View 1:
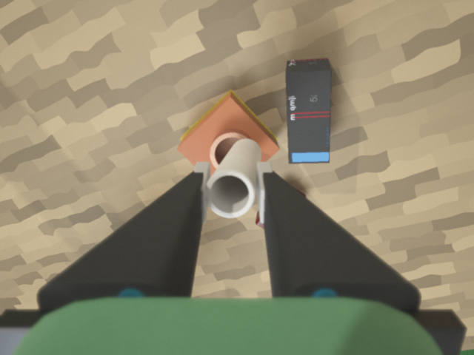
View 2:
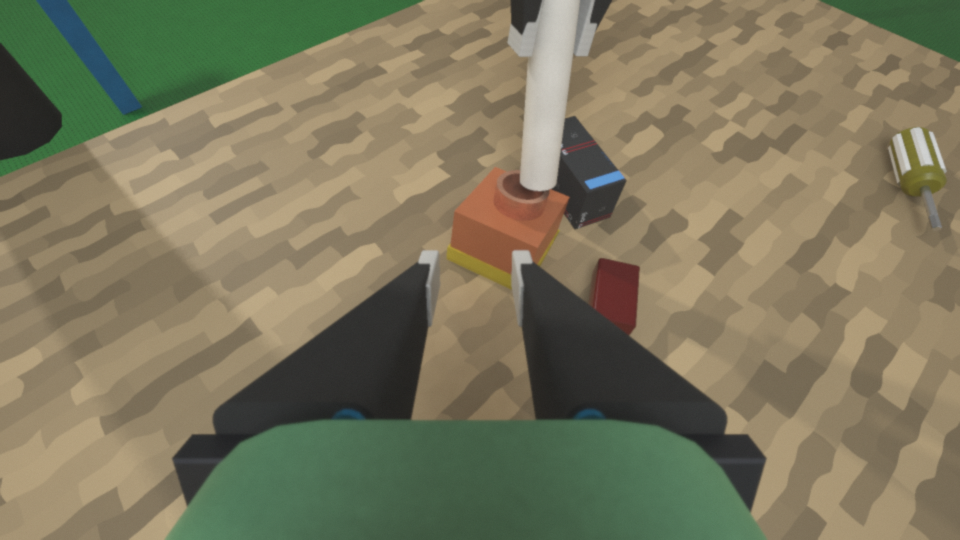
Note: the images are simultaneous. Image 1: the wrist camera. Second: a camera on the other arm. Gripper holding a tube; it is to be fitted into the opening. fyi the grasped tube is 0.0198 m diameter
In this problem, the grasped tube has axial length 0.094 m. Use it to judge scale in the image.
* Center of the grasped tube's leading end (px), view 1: (246, 154)
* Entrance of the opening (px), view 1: (232, 154)
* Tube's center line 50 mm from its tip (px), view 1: (239, 170)
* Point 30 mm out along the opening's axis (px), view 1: (231, 170)
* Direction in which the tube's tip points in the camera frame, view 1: [0.09, -0.23, 0.97]
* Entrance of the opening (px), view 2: (523, 186)
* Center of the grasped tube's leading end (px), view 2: (538, 180)
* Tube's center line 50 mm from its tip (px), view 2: (547, 87)
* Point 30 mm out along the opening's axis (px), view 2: (535, 136)
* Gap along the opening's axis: 2 mm
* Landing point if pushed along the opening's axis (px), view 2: (537, 183)
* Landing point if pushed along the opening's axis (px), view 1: (246, 153)
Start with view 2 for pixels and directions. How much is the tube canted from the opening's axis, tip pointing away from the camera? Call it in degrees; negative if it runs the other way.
-3.5
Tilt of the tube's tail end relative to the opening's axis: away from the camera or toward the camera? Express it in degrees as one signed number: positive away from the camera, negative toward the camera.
3.5
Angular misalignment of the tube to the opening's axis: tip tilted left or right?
Right
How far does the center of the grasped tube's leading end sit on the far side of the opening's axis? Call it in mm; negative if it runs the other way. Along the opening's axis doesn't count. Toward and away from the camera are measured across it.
5
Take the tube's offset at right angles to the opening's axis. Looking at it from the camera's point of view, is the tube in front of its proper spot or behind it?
behind
